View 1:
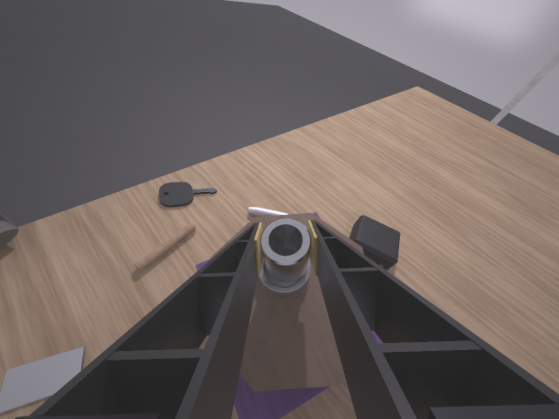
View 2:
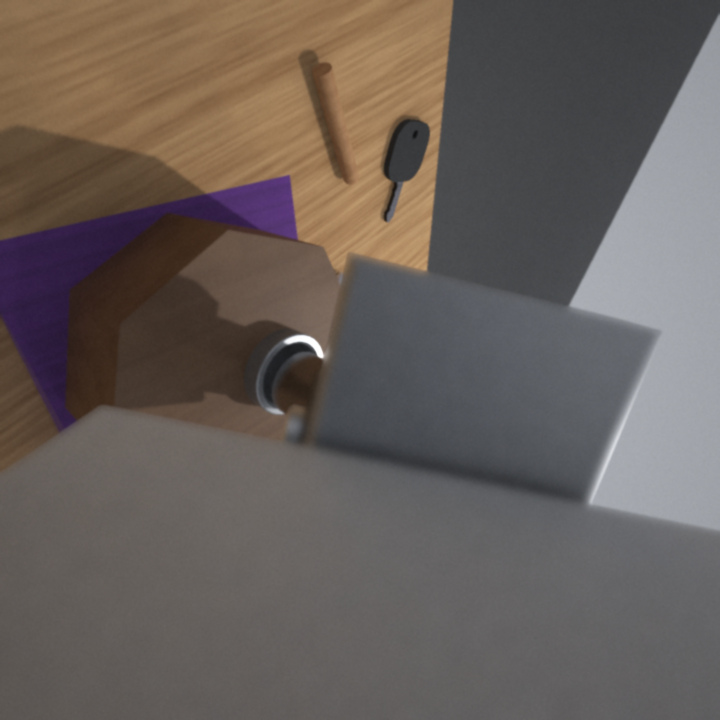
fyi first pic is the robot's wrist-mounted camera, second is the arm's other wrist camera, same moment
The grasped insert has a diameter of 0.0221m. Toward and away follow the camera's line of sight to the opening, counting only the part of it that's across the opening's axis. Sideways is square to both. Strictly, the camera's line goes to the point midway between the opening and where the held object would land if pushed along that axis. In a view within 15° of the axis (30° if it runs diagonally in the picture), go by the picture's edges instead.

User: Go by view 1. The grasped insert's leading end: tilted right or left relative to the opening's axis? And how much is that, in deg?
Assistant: 0°

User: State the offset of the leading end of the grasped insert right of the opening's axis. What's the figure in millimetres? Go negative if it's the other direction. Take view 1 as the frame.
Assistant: +2

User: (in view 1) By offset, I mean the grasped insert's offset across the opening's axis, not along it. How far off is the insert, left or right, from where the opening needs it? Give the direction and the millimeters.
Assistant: 2 mm right

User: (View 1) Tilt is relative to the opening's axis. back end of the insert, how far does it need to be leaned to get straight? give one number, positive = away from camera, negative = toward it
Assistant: +2°

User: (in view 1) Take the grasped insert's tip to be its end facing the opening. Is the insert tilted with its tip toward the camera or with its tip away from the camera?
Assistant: It's tilted 2° with its tip away from the camera.

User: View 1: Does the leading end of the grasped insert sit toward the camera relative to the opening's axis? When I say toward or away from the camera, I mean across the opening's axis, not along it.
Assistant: no
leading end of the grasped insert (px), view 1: (286, 261)
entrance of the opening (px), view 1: (283, 264)
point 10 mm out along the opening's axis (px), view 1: (283, 257)
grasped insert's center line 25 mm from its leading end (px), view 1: (285, 242)
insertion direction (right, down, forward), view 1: [0.04, 0.55, 0.83]
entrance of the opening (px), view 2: (292, 375)
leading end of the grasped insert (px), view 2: (298, 383)
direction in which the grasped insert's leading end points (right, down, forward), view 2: [-0.72, -0.33, 0.60]
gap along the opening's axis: 3 mm
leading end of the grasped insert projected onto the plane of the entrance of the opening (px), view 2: (293, 380)
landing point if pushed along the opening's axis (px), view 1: (286, 263)

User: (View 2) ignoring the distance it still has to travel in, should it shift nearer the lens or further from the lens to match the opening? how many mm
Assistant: nearer the lens, 1 mm

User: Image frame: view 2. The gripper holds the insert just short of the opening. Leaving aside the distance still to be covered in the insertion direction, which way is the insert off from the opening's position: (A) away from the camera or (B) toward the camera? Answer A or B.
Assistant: A
